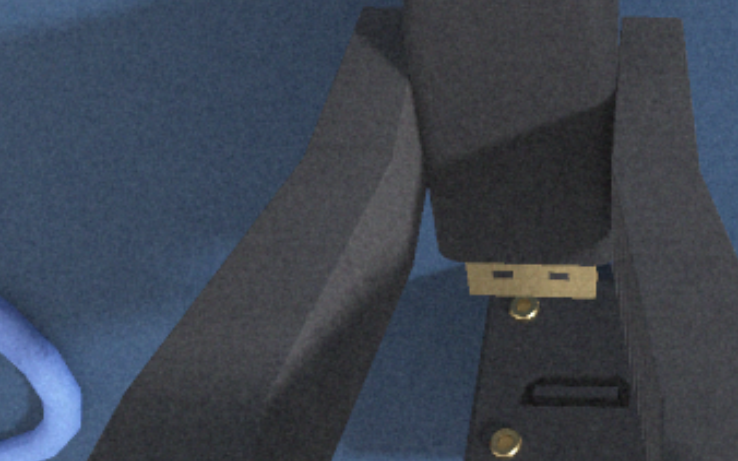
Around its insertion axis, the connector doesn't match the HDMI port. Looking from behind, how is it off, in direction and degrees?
Counter-clockwise by 2°
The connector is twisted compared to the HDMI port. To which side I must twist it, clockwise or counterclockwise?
Clockwise
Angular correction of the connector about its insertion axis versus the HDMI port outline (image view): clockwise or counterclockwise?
clockwise
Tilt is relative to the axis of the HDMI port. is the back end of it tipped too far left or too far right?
right
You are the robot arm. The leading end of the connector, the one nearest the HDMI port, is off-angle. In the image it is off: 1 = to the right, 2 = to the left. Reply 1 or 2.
2
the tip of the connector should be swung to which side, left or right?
right
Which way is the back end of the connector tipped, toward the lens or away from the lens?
Away from the lens
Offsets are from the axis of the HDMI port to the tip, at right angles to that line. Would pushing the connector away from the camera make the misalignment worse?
No
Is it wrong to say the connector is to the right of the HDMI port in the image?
Yes
